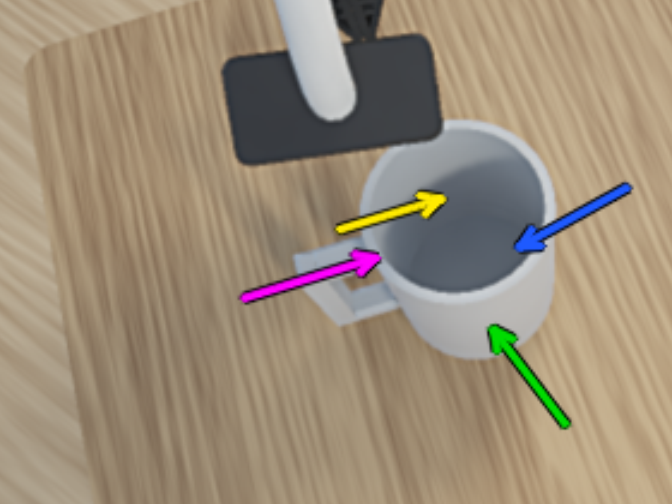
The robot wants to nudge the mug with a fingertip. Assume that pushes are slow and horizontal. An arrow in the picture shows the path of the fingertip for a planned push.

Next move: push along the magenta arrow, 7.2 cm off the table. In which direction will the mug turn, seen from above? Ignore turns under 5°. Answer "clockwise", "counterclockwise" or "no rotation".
no rotation

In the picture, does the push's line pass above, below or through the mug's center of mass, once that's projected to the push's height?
Through it

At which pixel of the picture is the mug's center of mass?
[455, 258]

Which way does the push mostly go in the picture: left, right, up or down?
right

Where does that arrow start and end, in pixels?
From [244, 298] to [375, 257]
